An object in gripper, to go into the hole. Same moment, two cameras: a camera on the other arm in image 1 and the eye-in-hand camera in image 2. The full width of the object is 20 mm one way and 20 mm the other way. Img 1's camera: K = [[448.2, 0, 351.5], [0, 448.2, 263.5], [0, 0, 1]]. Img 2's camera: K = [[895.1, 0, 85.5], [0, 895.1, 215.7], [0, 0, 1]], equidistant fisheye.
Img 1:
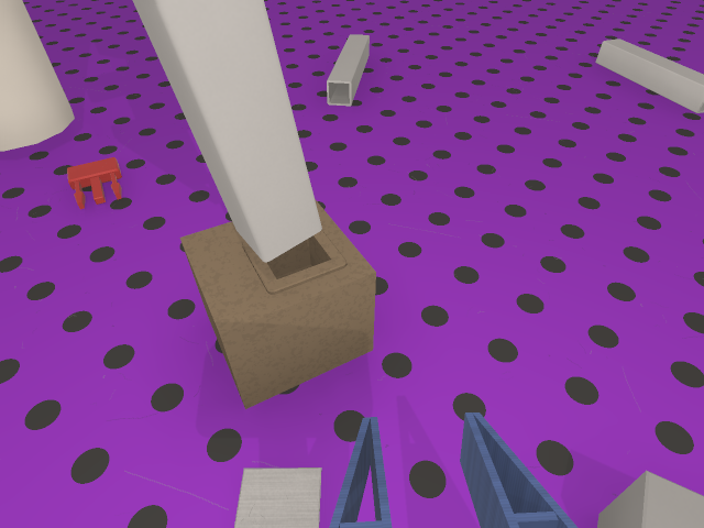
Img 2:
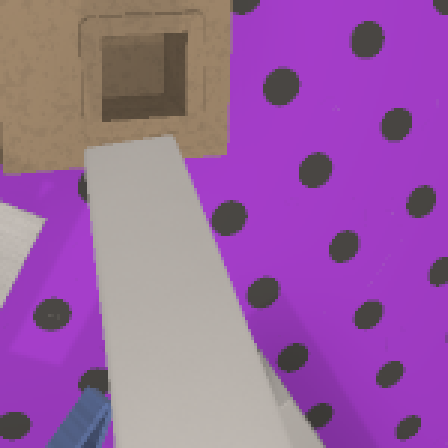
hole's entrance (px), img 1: [293, 251]
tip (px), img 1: [278, 228]
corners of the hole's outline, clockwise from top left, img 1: [256, 244], [307, 227], [331, 259], [276, 279]
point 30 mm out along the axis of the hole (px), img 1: [283, 182]
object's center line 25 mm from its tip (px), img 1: [253, 158]
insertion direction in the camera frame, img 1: [0.01, 0.73, 0.69]
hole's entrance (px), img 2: [144, 77]
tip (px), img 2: [134, 184]
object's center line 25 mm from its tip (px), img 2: [146, 235]
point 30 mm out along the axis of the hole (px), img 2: [180, 115]
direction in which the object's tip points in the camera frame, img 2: [-0.04, -0.42, 0.91]
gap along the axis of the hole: 26.1 mm
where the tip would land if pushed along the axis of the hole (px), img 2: [108, 144]
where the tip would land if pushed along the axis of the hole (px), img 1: [287, 288]

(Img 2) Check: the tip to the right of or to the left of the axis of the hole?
left

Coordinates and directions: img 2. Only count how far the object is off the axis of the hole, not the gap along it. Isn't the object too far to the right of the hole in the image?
No

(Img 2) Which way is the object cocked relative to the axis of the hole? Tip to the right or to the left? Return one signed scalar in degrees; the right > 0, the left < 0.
8.5

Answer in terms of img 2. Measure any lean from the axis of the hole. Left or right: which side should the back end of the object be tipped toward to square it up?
Right

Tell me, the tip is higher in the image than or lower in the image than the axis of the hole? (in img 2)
lower

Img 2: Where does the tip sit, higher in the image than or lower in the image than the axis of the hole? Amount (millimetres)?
16.6 mm lower

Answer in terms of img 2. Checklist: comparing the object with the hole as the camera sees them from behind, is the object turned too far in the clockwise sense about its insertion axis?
No

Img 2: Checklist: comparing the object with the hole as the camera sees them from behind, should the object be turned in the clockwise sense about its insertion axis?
Yes

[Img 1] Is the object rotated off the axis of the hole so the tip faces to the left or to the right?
right

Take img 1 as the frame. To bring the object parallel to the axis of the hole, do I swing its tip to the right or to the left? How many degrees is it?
8.1° left
